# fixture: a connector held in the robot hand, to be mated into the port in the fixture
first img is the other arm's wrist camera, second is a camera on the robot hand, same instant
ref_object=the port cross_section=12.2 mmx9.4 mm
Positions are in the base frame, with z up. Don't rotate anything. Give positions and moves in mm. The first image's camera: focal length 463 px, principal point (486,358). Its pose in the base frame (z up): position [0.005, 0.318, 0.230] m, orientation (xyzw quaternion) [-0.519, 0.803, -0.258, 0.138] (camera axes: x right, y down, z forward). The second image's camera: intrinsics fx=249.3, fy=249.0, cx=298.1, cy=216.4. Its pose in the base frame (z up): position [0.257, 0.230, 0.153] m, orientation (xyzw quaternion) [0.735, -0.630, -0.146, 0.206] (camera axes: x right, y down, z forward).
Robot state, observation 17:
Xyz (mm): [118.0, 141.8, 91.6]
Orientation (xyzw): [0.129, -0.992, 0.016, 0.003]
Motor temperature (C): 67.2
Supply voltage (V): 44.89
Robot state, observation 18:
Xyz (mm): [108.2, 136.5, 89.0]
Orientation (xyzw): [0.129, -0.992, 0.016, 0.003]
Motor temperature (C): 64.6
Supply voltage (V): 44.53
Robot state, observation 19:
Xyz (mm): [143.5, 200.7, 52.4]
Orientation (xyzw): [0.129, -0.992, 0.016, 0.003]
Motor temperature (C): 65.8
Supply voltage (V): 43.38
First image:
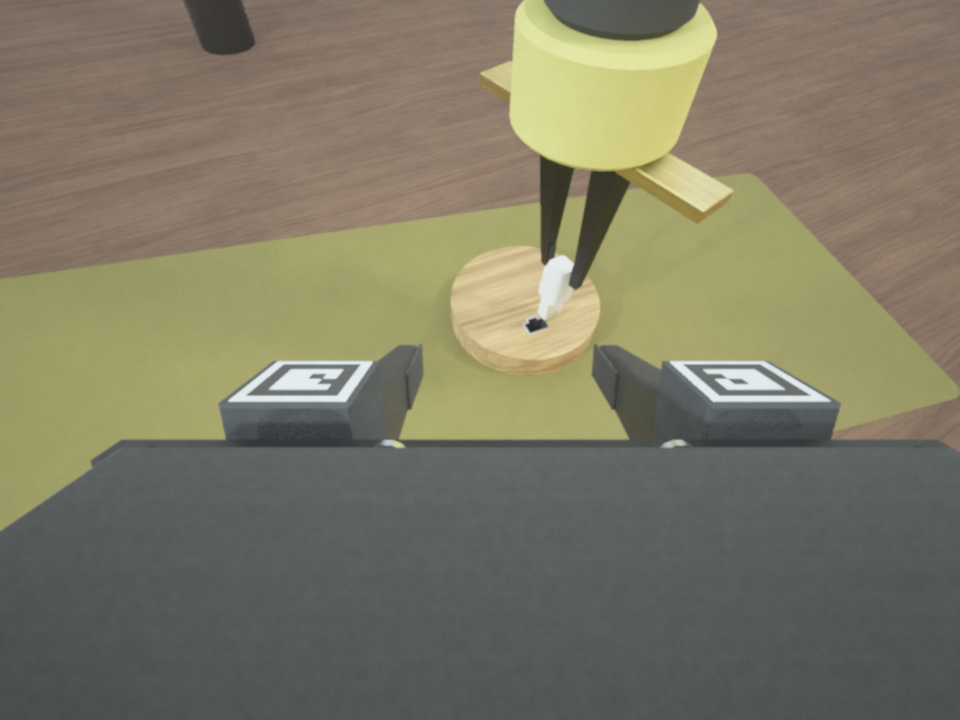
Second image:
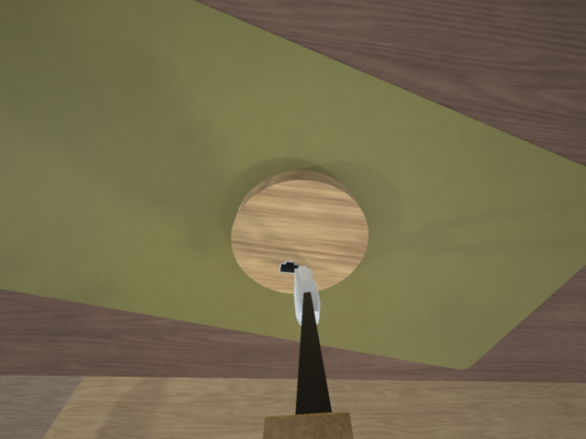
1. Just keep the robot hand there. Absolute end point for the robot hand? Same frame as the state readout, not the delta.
[143.5, 200.7, 52.4]
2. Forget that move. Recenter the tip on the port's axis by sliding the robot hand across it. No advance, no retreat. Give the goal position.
[141.0, 209.6, 52.4]
